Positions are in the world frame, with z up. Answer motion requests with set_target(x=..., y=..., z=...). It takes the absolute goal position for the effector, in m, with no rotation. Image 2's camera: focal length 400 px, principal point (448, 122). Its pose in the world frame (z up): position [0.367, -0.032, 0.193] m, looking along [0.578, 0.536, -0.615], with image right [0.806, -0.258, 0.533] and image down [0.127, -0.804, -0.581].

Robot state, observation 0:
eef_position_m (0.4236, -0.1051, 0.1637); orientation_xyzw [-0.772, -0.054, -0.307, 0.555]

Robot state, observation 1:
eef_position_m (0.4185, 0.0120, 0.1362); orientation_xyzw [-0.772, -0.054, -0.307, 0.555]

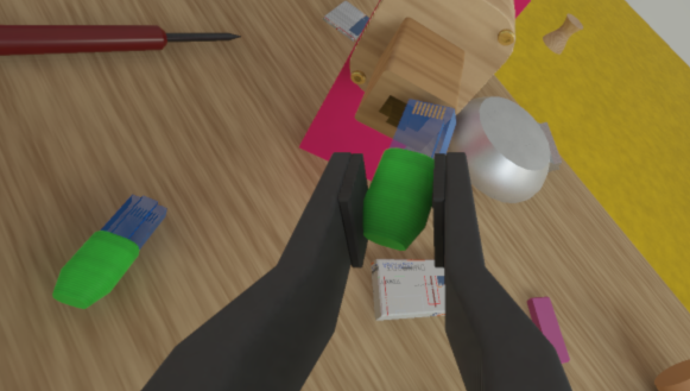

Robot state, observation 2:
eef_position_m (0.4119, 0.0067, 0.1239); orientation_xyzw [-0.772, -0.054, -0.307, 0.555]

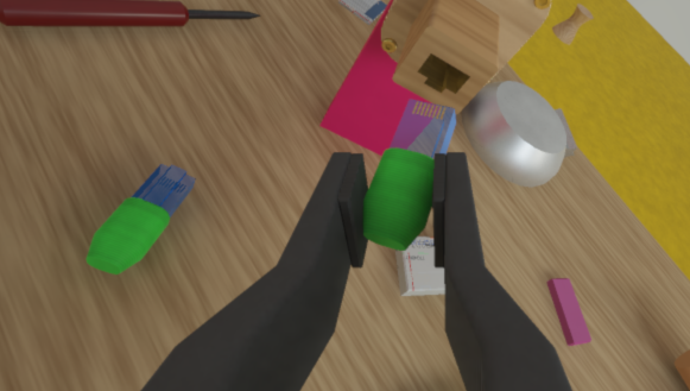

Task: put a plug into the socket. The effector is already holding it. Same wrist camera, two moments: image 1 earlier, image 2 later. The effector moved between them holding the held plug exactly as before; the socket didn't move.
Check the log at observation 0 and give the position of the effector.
(0.4236, -0.1051, 0.1637)
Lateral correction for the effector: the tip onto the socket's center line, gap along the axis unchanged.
set_target(x=0.4114, y=0.0069, z=0.1272)
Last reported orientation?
[-0.772, -0.054, -0.307, 0.555]
